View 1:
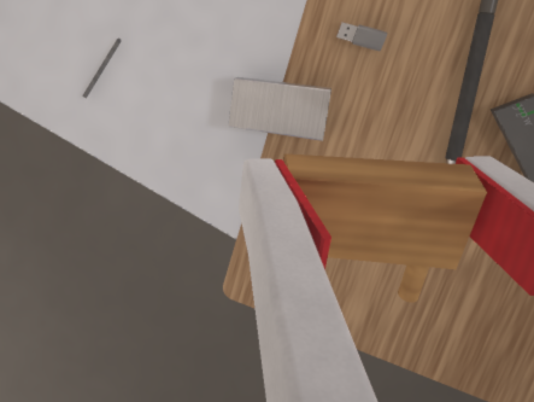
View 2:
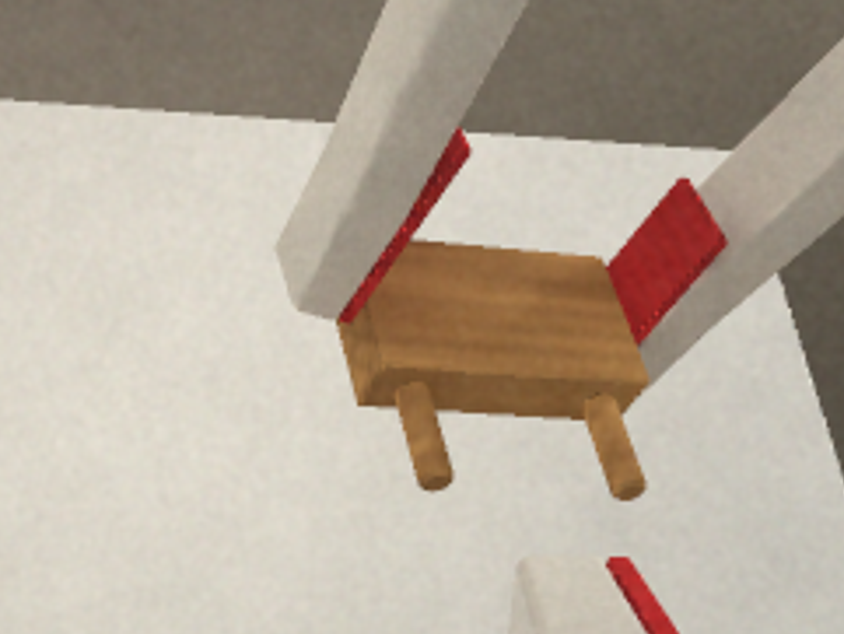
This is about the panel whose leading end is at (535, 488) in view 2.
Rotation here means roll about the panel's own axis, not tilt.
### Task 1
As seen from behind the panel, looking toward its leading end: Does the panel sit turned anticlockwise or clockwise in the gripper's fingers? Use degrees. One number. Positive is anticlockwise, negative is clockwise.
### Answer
-12

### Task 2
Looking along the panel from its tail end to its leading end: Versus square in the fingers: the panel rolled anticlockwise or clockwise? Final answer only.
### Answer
clockwise

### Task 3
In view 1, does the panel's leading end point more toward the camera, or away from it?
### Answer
away

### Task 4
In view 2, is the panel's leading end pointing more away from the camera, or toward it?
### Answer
toward

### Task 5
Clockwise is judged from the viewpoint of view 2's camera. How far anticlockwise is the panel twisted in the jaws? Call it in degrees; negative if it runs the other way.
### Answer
12
